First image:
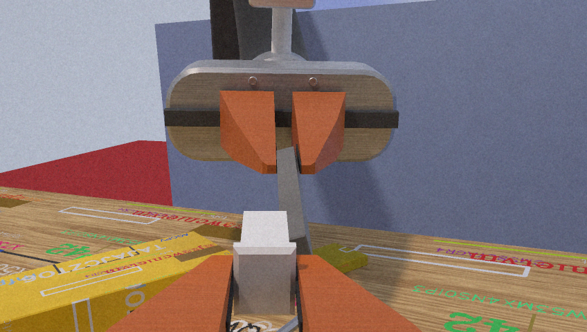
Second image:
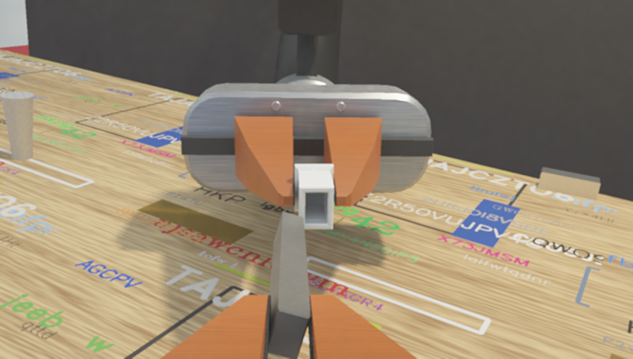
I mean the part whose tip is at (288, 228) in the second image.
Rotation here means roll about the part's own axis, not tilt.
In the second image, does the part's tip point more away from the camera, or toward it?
away
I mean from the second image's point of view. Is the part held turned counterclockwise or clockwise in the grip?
clockwise
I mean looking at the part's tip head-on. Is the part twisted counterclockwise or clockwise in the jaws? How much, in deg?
counterclockwise, 16 degrees
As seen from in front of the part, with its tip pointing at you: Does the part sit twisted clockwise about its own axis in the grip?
no
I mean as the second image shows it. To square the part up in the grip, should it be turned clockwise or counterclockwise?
counterclockwise
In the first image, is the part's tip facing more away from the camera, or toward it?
toward
